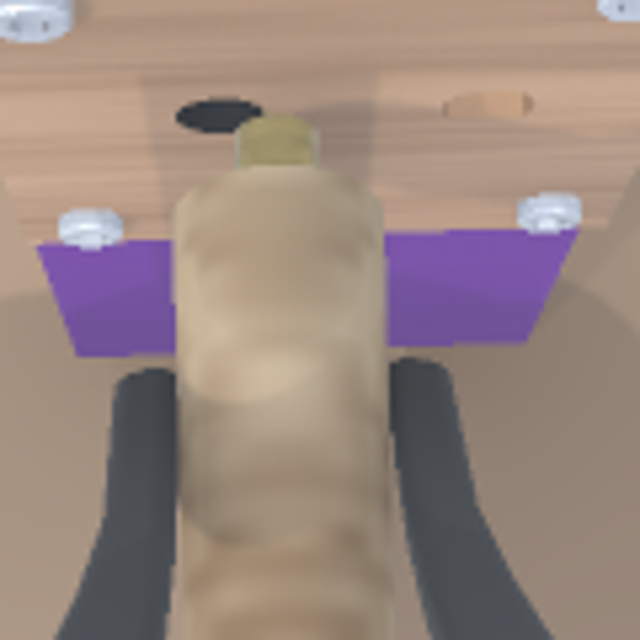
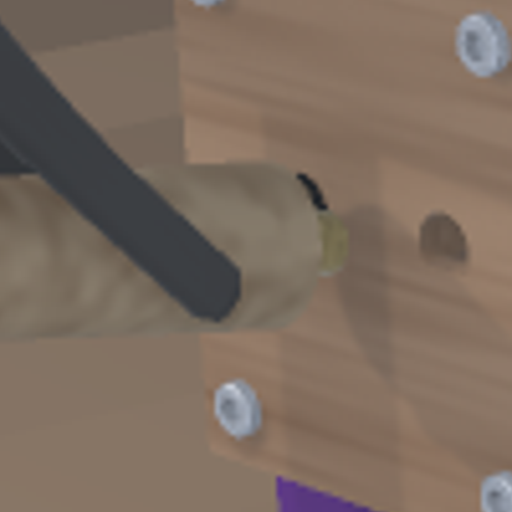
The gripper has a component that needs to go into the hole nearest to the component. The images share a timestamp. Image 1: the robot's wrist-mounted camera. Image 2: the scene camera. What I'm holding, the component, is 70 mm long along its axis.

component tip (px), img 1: [276, 135]
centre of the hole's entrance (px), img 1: [220, 116]
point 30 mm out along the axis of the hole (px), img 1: [233, 552]
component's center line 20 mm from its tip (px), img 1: [283, 398]
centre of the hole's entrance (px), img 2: [304, 208]
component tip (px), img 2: [328, 242]
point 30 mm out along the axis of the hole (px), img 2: [25, 291]
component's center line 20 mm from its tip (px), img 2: [143, 251]
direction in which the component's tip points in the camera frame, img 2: [0.74, -0.13, 0.67]
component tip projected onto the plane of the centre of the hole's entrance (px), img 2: [334, 240]
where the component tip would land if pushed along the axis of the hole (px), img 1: [275, 126]

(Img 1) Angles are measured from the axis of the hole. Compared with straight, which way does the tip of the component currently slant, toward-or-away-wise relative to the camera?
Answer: Away from the camera

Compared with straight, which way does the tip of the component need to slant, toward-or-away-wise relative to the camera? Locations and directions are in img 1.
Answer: Toward the camera

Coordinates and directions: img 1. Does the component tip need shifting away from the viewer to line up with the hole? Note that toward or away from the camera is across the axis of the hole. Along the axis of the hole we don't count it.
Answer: no

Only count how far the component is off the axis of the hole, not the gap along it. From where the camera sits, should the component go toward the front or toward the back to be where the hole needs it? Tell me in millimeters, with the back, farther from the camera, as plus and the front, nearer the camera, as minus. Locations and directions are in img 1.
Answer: -2.1 mm
